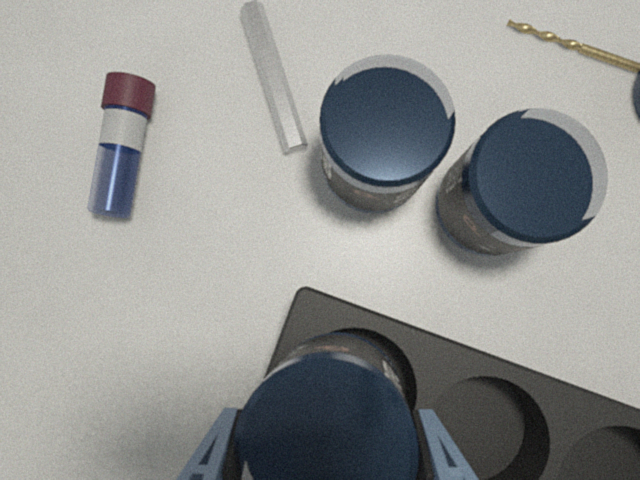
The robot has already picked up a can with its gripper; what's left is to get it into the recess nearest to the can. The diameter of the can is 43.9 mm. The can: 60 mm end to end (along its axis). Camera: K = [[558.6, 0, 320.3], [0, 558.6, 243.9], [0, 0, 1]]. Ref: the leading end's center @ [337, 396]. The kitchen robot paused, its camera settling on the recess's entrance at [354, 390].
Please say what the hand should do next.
Tilt the can's back end 4° to the right and 2° toward the top of the picture, pivoting on its leading end. Move the can 6.2 mm to the right. Then push it straight in.

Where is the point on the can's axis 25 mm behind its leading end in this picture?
[332, 415]

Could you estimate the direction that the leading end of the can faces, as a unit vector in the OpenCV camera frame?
[0.08, 0.05, 1.00]

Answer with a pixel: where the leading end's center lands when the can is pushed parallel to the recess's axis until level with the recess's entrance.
[336, 391]
